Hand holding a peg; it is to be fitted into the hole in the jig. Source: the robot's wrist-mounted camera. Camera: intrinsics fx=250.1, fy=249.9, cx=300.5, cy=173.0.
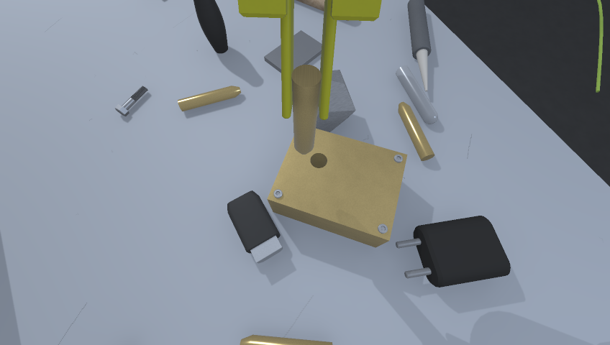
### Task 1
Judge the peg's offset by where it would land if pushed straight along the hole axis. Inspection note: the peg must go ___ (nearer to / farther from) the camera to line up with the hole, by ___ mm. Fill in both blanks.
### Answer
Farther from, 9.3 mm
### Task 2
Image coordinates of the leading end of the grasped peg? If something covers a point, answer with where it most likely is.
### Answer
(303, 150)
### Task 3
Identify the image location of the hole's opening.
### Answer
(318, 160)
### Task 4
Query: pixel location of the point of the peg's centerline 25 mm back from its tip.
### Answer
(304, 124)
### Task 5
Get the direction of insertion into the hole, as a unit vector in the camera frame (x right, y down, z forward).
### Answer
[0.02, 0.40, 0.92]
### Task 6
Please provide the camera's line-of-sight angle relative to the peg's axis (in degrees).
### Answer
29.1
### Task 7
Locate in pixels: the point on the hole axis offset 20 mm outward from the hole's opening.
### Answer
(320, 145)
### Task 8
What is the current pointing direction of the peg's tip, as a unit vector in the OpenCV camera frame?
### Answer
[-0.01, 0.40, 0.91]
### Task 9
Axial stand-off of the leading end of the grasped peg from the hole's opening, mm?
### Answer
29.9 mm
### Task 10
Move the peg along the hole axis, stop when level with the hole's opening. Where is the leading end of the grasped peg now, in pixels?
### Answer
(304, 172)
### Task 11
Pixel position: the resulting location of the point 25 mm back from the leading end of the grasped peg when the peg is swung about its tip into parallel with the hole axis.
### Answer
(303, 124)
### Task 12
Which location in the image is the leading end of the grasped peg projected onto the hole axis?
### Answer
(321, 137)
